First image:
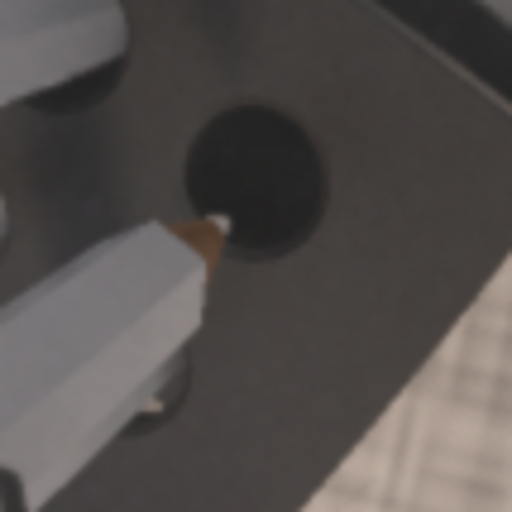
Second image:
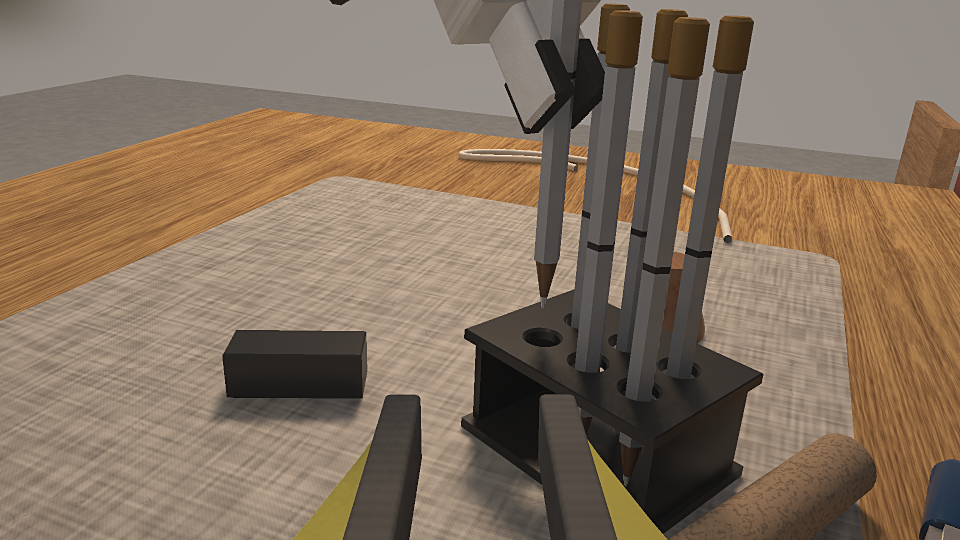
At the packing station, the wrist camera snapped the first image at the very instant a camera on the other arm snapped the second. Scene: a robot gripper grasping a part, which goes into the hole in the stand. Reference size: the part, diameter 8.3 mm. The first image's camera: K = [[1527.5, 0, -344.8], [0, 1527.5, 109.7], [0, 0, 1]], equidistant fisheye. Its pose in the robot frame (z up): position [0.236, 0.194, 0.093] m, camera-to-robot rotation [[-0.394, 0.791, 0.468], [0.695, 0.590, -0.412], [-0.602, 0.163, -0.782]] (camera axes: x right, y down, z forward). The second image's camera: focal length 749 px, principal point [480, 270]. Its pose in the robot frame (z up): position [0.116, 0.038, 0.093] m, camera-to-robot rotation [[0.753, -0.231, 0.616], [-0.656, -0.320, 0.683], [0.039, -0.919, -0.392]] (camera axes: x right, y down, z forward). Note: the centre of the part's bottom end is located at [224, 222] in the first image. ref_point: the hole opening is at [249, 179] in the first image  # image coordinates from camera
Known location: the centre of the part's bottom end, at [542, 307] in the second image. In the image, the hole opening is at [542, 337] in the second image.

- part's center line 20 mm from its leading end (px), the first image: [131, 298]
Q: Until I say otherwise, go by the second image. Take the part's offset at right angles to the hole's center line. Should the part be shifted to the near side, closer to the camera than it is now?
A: Yes
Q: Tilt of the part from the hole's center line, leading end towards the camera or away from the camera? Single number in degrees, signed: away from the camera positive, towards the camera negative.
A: 0
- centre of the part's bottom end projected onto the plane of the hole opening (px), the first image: [259, 193]
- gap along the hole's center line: 9.9 mm
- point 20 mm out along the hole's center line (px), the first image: [170, 242]
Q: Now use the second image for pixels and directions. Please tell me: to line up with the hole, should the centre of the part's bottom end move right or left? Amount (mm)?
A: 0.7 mm right
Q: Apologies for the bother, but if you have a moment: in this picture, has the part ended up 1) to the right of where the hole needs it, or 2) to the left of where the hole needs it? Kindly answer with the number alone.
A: 2
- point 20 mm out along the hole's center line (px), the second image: [547, 280]
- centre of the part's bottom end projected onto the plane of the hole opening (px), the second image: [540, 335]
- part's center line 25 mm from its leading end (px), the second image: [548, 234]
